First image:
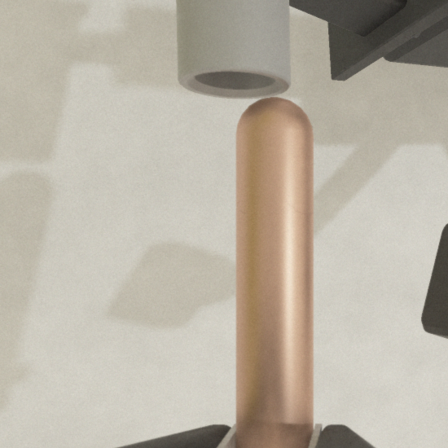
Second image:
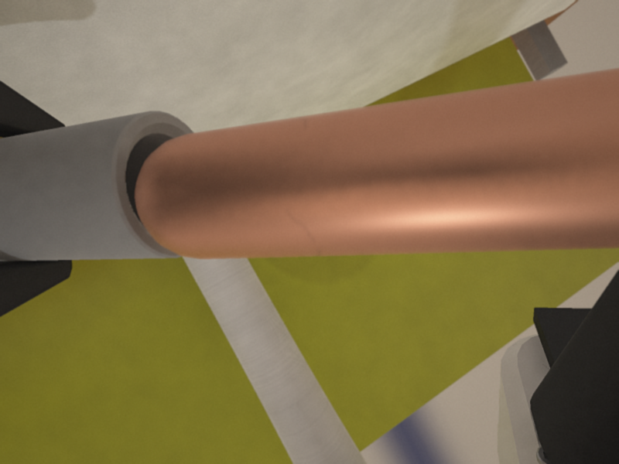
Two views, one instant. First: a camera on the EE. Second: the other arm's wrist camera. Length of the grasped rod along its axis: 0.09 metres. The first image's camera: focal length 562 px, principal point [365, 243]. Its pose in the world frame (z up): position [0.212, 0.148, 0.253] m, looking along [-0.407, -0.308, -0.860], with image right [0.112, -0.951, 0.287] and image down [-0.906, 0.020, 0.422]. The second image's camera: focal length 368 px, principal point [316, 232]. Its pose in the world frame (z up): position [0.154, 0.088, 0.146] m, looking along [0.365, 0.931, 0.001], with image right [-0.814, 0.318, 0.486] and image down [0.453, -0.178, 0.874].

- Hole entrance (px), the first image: [235, 85]
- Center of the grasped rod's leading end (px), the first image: [275, 98]
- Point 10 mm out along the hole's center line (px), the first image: [236, 132]
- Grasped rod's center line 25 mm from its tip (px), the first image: [275, 215]
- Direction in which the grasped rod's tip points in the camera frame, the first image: [0.00, -1.00, 0.00]
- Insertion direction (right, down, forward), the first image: [-0.02, -1.00, 0.00]
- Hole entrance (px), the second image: [174, 185]
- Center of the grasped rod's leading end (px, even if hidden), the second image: [154, 201]
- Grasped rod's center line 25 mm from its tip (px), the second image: [326, 186]
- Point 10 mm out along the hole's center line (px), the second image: [228, 180]
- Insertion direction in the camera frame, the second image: [-0.94, 0.04, 0.33]
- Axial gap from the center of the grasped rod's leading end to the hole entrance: 2.9 mm
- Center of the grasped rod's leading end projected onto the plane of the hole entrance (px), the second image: [138, 202]
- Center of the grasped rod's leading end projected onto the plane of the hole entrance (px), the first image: [274, 85]
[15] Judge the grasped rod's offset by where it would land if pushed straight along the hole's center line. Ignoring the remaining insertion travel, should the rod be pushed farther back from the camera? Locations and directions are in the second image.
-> Yes.
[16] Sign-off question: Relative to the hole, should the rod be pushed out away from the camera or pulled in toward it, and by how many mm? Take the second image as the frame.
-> Out away from the camera, 8.0 mm
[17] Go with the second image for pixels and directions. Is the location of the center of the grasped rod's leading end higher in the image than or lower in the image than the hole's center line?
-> Lower
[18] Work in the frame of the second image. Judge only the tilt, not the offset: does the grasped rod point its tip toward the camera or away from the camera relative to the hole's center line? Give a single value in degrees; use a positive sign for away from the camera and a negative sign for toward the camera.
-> -1
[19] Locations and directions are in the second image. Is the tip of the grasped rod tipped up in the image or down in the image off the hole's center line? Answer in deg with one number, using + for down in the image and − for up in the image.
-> 0
